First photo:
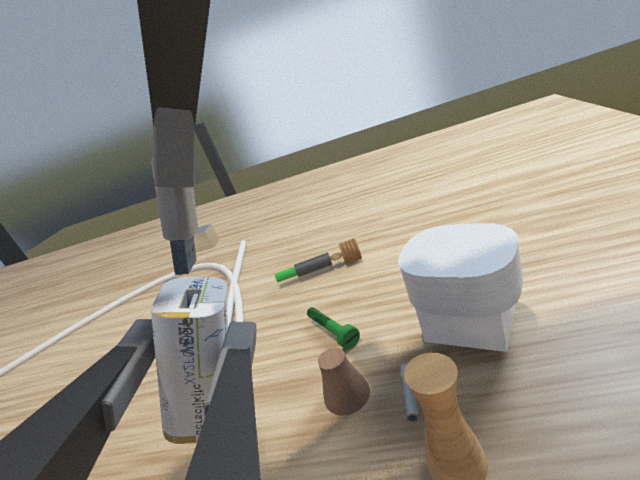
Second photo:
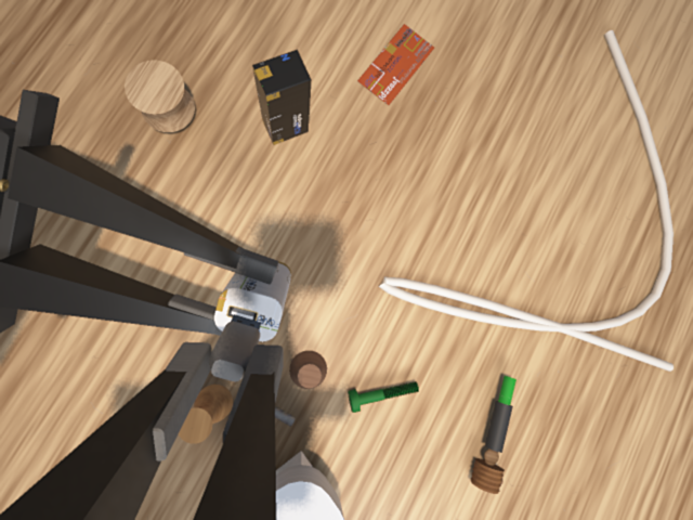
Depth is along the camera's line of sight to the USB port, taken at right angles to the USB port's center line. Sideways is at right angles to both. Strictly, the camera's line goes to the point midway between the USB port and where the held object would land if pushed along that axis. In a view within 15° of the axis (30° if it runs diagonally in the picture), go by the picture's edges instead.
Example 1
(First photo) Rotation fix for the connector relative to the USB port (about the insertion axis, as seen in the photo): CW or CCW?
CCW

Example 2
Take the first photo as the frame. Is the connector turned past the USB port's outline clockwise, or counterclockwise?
clockwise

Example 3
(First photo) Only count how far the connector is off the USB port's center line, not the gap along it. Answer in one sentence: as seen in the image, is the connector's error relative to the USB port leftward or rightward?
Its error is leftward.

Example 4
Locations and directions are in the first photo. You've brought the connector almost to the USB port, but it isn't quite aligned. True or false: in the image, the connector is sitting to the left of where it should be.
True

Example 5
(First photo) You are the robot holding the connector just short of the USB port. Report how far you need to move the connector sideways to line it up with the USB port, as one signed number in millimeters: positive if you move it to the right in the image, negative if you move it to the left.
+1 mm

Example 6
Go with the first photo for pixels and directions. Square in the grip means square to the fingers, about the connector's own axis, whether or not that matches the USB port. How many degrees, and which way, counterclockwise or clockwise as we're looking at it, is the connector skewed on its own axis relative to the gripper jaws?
17.5 degrees clockwise

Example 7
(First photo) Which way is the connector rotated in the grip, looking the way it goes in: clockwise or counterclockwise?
clockwise

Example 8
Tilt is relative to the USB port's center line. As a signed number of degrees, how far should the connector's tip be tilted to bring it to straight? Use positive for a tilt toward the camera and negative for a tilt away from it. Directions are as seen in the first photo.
-2.1°

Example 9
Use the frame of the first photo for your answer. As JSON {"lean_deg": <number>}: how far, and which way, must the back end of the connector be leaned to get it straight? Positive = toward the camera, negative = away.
{"lean_deg": 2.1}

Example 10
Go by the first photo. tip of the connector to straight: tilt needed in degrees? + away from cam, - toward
+2.1°

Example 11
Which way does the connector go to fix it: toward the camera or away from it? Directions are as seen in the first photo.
Toward the camera, 3 mm.

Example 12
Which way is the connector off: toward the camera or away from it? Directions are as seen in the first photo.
Away from the camera, 3 mm.

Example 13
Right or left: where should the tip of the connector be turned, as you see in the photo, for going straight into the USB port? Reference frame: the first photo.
left

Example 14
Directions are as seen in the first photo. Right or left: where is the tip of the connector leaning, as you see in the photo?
right
